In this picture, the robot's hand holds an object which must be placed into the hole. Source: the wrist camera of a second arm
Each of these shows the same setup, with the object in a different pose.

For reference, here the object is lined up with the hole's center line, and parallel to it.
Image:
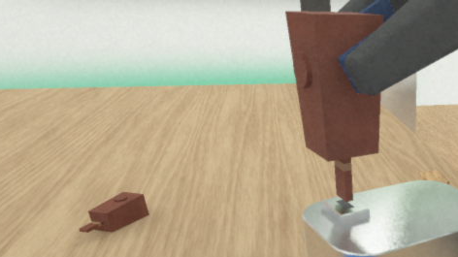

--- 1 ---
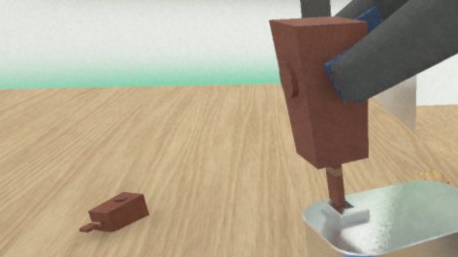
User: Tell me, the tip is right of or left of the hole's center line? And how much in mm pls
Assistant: left, 2 mm
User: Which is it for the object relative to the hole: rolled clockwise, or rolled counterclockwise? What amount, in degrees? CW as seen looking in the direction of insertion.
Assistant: 0°
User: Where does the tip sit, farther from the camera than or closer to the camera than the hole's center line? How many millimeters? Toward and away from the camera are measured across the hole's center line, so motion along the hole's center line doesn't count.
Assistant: farther, 1 mm
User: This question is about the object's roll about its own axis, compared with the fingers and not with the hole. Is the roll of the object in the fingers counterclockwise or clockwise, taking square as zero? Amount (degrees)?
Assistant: 0°
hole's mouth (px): (345, 204)
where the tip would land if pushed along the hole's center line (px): (337, 202)

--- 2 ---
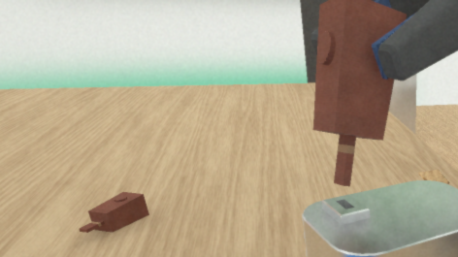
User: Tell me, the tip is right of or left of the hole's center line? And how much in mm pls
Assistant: left, 1 mm
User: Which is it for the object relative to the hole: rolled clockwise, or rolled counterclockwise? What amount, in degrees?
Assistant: clockwise, 1°
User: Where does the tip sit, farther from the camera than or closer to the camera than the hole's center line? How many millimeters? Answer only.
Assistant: farther, 1 mm
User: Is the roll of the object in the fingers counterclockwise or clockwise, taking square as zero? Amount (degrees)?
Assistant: clockwise, 16°
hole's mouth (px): (345, 204)
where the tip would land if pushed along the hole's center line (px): (342, 202)

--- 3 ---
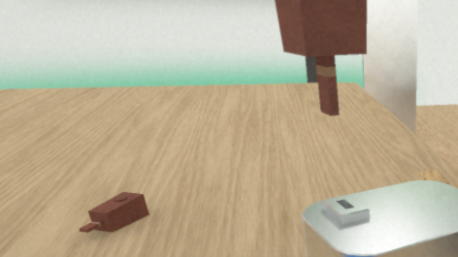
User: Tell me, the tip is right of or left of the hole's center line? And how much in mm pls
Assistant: left, 2 mm
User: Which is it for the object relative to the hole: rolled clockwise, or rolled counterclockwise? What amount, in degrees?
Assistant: 0°
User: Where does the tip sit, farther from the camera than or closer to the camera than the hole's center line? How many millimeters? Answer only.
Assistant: closer, 5 mm
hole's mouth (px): (345, 204)
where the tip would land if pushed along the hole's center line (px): (336, 211)

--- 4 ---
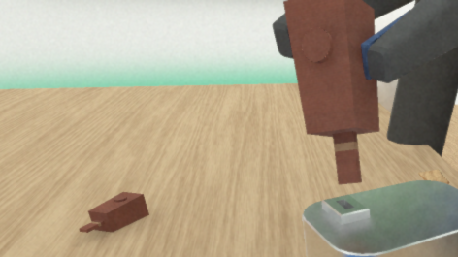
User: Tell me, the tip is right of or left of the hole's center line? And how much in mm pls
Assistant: right, 2 mm
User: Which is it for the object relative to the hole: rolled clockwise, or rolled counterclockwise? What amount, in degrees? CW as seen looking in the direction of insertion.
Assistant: counterclockwise, 37°
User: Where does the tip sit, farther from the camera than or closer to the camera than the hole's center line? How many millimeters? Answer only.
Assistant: closer, 1 mm
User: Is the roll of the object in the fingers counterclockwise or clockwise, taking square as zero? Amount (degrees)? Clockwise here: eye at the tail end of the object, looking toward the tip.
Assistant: counterclockwise, 3°
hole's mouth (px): (345, 204)
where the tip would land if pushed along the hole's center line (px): (351, 205)

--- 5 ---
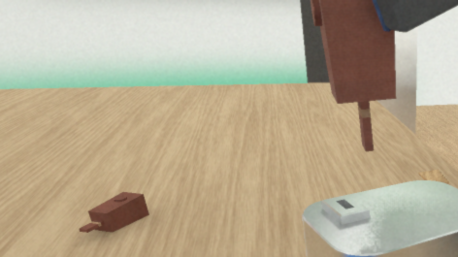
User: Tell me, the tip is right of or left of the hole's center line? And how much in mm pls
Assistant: right, 7 mm
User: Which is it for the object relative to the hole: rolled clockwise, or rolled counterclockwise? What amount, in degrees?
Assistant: clockwise, 19°
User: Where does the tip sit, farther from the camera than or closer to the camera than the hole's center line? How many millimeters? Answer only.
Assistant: farther, 1 mm
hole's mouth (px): (345, 204)
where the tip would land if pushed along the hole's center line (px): (369, 202)

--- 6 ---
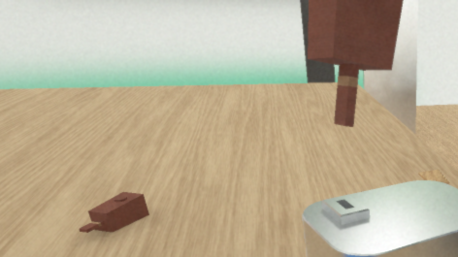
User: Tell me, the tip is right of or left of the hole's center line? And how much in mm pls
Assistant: right, 1 mm
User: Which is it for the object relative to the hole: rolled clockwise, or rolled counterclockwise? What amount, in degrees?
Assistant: clockwise, 1°
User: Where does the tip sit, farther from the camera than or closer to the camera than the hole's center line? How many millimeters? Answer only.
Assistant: closer, 10 mm
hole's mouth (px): (345, 204)
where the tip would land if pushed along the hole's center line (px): (348, 219)

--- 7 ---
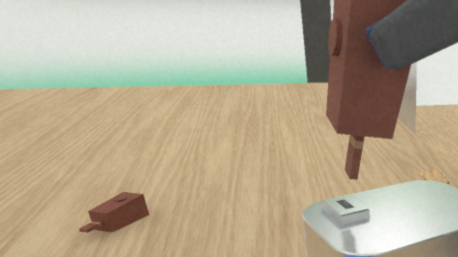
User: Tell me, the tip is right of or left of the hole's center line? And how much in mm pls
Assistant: right, 2 mm
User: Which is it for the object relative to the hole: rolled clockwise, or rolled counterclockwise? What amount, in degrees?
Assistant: clockwise, 13°
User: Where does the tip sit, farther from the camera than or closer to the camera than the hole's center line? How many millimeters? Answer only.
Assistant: farther, 1 mm
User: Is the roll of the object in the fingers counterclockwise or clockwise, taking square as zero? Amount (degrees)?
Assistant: counterclockwise, 2°
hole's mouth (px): (345, 204)
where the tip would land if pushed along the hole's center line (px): (352, 202)
